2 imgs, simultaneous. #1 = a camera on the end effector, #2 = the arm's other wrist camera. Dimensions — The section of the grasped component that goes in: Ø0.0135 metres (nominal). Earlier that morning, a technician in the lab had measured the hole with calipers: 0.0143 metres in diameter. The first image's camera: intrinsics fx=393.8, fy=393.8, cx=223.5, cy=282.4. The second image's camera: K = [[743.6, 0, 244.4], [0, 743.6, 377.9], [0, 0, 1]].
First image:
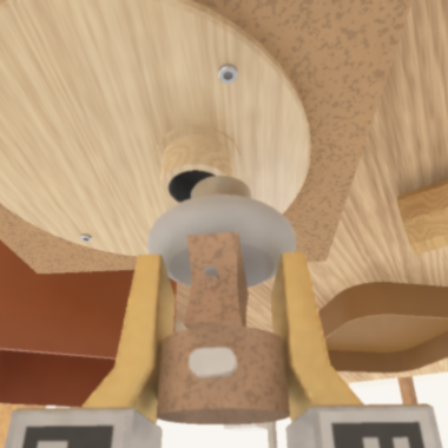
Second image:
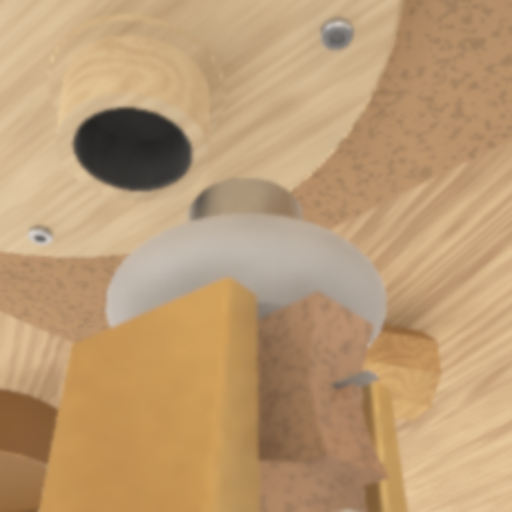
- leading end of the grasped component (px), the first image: (221,195)
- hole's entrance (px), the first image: (197,189)
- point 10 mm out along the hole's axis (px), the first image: (196,221)
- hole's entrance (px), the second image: (133,152)
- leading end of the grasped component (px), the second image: (245,214)
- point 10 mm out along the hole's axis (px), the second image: (128,215)
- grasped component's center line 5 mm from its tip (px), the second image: (245,249)
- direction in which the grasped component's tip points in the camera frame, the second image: [-0.01, -0.90, 0.43]
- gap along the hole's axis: 12 mm
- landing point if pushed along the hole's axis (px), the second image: (244,137)
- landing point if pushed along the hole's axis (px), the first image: (221,154)
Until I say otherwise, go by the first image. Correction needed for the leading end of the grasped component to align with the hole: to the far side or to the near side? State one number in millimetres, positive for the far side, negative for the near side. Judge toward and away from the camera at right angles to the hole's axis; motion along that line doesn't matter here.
13
